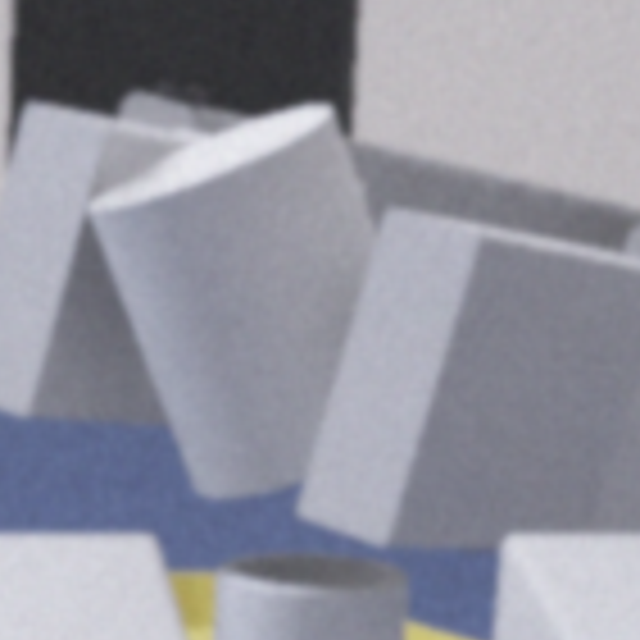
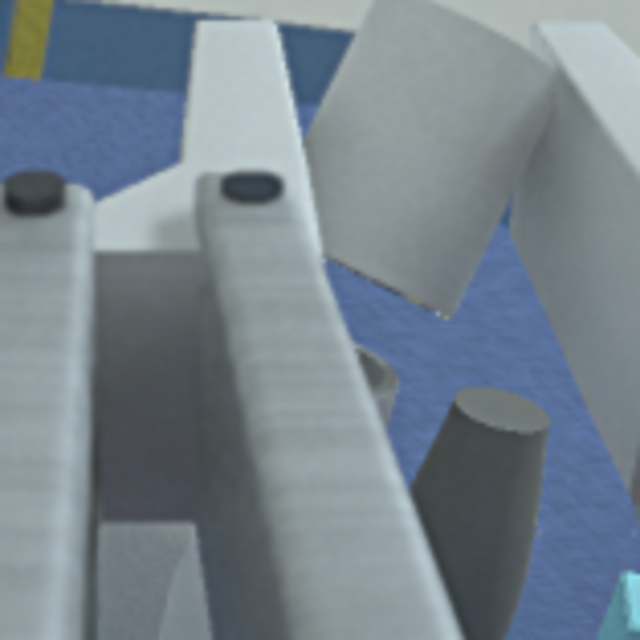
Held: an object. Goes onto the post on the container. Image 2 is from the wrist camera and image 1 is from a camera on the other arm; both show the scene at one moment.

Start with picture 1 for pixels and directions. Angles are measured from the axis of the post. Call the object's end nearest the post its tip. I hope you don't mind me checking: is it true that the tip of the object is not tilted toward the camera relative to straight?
Yes
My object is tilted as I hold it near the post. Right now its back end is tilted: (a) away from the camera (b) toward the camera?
b
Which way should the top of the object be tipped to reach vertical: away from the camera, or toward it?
away
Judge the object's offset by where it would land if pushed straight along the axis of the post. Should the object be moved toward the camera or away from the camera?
toward the camera
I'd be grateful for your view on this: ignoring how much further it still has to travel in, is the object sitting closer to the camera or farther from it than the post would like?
farther
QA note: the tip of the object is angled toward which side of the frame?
Right
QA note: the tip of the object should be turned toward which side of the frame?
Left
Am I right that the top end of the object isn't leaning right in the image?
Yes
